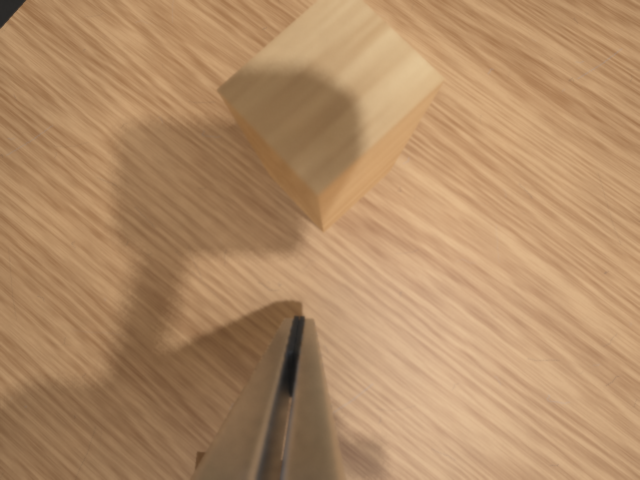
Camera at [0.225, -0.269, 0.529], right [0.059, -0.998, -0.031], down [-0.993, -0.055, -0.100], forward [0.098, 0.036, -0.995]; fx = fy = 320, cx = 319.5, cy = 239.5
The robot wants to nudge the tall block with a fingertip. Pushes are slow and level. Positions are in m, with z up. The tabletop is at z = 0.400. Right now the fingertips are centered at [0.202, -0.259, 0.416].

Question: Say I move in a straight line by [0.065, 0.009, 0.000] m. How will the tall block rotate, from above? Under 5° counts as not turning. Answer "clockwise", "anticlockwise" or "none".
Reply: clockwise

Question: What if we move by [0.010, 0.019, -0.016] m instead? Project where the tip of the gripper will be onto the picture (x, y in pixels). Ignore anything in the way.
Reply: [259, 300]

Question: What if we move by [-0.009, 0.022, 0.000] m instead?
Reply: [236, 358]
